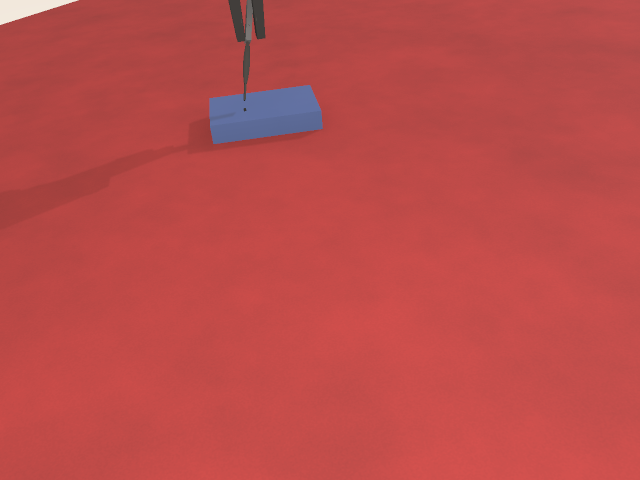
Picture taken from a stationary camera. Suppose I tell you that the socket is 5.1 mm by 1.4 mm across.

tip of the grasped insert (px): (244, 100)
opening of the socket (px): (244, 109)
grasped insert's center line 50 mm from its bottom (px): (248, 20)
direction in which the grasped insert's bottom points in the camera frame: [-0.06, 0.99, 0.09]
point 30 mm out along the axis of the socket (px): (237, 63)
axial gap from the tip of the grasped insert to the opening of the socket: 0.0064 m
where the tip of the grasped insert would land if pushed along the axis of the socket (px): (246, 109)
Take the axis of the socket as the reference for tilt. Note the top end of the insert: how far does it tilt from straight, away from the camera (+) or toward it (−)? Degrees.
28.2°
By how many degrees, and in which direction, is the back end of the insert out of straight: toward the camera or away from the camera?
28.2°, away from the camera
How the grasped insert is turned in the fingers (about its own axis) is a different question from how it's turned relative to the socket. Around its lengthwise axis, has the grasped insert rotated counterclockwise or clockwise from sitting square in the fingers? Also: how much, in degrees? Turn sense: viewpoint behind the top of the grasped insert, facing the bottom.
Unclear from this view: somewhere between 3.0° clockwise and 58.0° counterclockwise. A closer look or another angle would help.
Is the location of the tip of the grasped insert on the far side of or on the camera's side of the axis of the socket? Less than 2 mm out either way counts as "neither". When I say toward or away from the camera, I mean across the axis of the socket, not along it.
neither
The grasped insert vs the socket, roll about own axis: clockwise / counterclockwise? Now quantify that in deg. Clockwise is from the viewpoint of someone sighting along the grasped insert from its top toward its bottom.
Unclear from this view: probably between 49.0° clockwise and 12.0° counterclockwise. A closer look or another angle would help.
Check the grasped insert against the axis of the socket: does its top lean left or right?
right
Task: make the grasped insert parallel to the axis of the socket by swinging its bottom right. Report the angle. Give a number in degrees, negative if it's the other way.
+12.1
